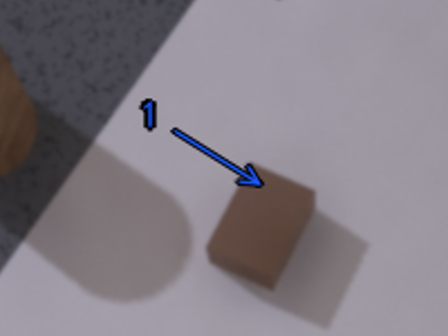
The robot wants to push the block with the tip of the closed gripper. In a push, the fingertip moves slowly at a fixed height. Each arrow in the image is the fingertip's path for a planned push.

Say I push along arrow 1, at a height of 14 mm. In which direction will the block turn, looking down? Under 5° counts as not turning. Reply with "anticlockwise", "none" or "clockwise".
clockwise
